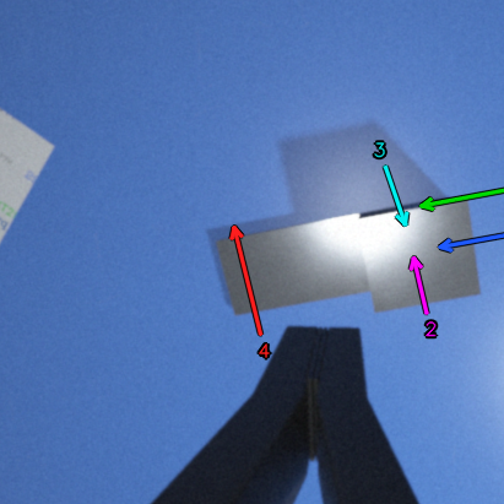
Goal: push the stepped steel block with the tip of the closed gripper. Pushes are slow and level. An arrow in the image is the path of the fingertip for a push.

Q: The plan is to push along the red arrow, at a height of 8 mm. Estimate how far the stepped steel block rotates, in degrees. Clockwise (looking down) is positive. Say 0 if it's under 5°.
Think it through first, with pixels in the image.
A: The push goes from (260, 334) to (234, 227).
In the image, it goes mostly up.
The center of mass is at (387, 253). Projected to the push's height, it's at (386, 249).
The push's line passes left of the center of mass.
Pushing up, left of the center of mass, turns it clockwise.
Answer: 32
